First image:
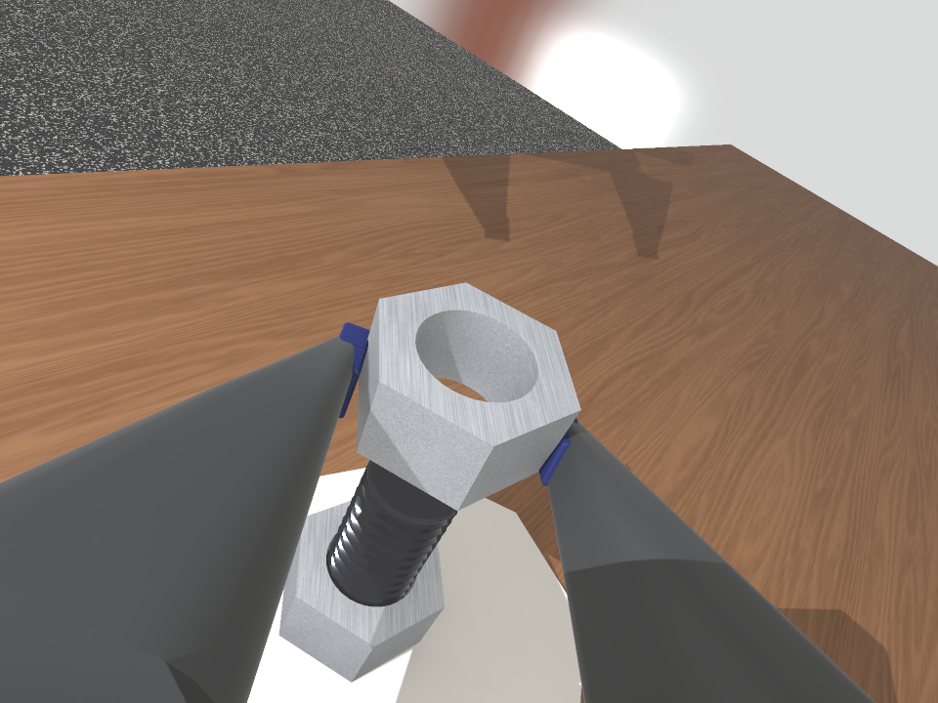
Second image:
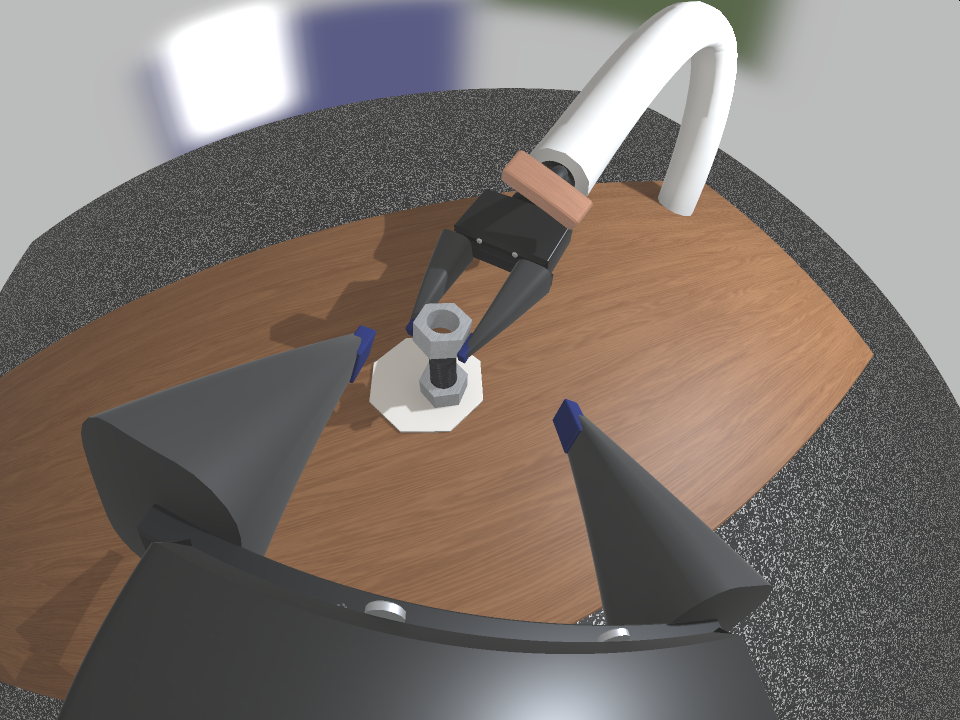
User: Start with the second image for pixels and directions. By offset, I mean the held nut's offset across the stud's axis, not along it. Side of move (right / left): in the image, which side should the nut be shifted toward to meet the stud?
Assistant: Right
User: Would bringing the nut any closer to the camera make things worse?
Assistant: Yes
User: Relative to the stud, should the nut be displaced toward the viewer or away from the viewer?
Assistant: Away from the viewer
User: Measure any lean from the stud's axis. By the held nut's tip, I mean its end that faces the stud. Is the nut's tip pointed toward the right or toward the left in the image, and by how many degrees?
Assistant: Toward the left, 5.8°
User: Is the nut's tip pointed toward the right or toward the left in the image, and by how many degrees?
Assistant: Toward the left, 5.8°
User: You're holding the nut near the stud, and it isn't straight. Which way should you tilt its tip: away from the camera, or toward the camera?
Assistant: away
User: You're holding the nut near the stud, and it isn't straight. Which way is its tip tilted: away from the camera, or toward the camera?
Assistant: toward
